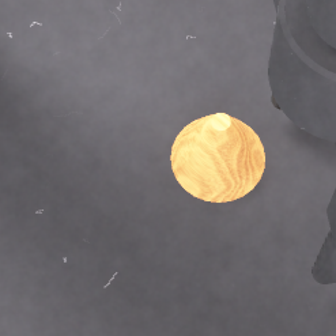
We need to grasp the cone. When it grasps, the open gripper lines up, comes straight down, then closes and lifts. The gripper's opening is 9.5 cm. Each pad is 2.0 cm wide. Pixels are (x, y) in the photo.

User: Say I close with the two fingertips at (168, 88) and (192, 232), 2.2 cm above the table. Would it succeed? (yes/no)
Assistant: no
